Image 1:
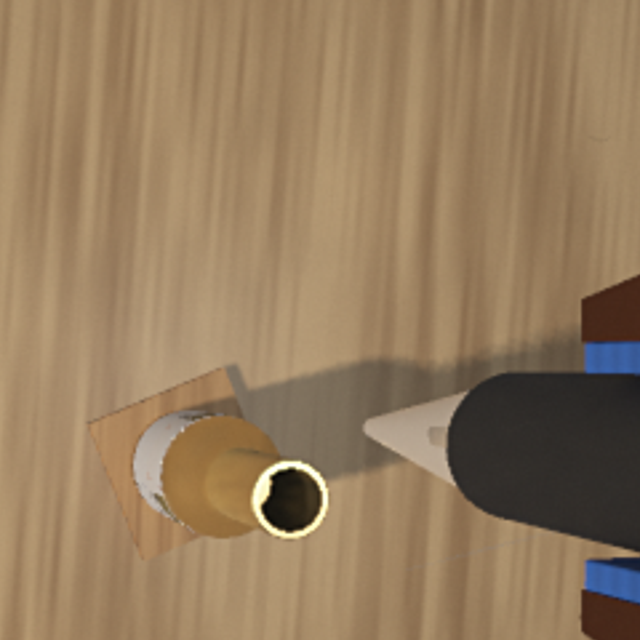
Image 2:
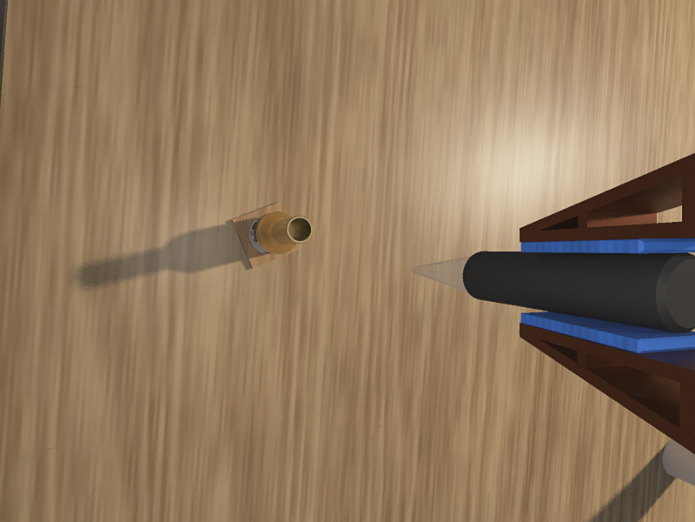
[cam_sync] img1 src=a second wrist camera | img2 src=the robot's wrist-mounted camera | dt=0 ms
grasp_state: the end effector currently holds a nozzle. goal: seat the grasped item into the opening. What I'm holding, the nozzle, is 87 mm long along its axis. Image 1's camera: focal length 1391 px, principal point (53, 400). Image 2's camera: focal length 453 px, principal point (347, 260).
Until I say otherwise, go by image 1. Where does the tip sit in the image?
(373, 427)
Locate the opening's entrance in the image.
(290, 499)
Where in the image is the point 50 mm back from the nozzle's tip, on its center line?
(597, 455)
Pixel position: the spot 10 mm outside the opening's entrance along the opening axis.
(307, 505)
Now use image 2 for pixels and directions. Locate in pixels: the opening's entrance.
(299, 229)
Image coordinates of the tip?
(415, 269)
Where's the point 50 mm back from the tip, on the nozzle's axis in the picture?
(520, 278)
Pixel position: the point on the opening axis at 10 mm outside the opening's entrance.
(305, 228)
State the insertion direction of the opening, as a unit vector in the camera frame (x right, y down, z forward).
[-0.35, -0.03, 0.94]
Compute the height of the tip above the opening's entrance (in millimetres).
89.6 mm
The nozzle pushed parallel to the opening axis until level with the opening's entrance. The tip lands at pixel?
(330, 262)
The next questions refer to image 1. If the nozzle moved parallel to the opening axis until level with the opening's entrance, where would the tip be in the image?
(199, 405)
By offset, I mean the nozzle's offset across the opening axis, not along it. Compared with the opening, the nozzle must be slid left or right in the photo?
Right
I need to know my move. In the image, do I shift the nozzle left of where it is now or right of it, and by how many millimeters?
Right of it, 16.5 mm
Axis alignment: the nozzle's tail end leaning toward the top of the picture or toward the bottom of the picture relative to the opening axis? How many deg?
0 degrees
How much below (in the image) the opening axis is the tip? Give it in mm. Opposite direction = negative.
-16.8
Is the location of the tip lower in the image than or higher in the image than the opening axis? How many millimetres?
Higher, 16.8 mm
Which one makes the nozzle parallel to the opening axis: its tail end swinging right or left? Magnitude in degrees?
0 degrees
